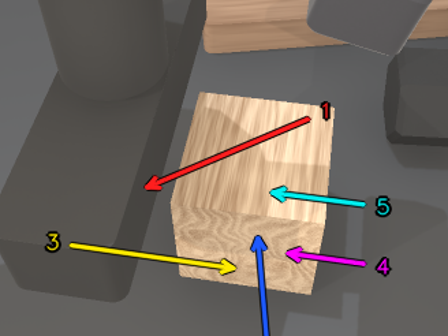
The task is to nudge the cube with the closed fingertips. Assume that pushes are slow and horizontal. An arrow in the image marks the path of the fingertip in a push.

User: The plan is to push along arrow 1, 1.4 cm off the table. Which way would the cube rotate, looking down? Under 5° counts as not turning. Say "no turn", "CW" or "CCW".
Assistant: CCW
